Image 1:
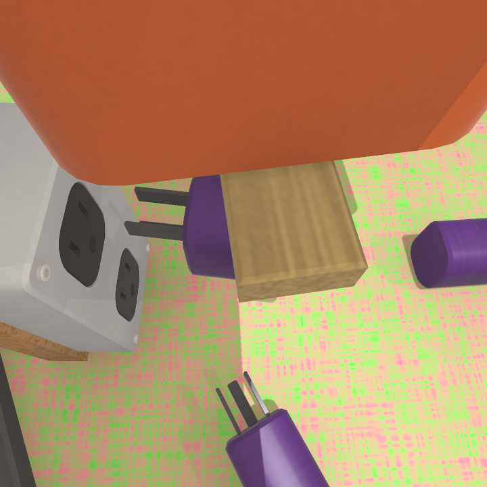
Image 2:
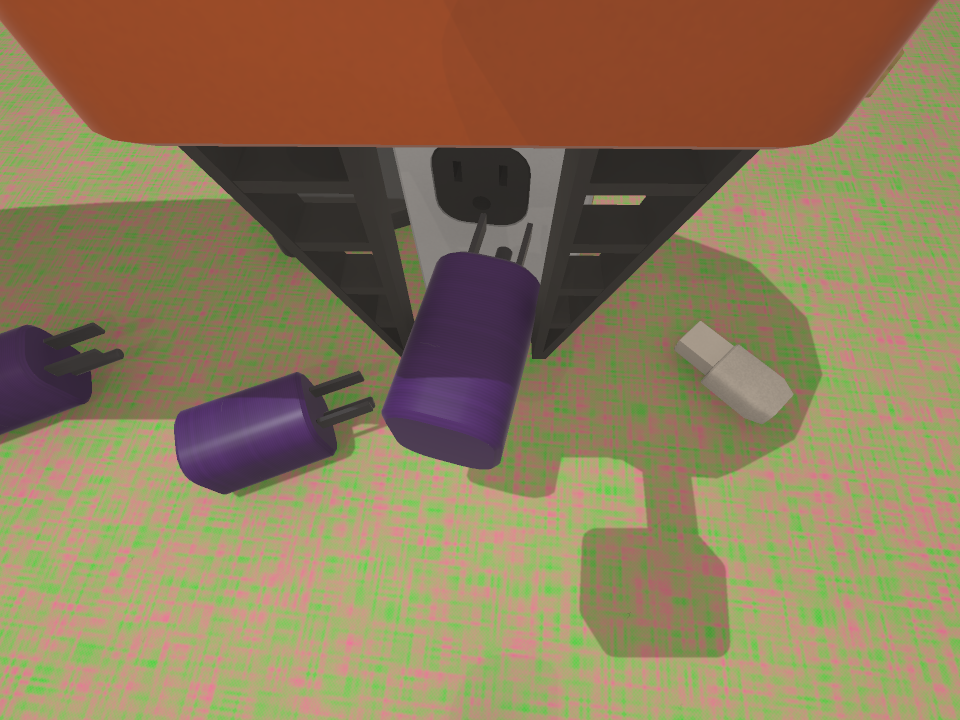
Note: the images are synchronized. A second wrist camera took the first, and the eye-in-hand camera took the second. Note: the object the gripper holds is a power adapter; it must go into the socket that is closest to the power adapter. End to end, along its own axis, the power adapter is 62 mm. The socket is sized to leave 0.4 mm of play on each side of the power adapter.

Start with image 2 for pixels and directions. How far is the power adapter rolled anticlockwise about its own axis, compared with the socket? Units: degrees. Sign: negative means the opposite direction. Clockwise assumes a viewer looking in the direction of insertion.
-2
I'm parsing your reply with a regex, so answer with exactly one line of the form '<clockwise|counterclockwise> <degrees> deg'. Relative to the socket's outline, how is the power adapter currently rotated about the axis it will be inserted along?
clockwise 2 deg
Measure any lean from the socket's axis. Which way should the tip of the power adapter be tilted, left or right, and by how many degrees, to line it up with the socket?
Left, 5 degrees
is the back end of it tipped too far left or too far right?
left
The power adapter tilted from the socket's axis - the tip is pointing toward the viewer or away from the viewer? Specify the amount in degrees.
Toward, 2 deg
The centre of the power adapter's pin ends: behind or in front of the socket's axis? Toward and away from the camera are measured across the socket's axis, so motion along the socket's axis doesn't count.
Behind
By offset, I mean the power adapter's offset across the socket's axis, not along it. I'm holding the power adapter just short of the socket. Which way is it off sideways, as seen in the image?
Right.
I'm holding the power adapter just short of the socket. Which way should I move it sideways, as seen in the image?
Left.
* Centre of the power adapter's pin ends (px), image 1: (135, 218)
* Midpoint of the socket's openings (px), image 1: (85, 236)
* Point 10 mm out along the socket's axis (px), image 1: (118, 236)
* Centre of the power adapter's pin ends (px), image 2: (505, 237)
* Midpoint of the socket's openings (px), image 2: (480, 188)
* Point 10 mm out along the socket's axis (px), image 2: (474, 214)
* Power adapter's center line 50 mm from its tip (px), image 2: (456, 399)
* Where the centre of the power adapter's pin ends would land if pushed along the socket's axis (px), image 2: (512, 204)
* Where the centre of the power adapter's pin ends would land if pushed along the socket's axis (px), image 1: (96, 218)
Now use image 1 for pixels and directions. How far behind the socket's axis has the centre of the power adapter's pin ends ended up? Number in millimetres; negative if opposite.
8.6
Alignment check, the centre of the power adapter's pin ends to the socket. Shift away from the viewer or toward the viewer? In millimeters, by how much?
Toward, 8.6 mm
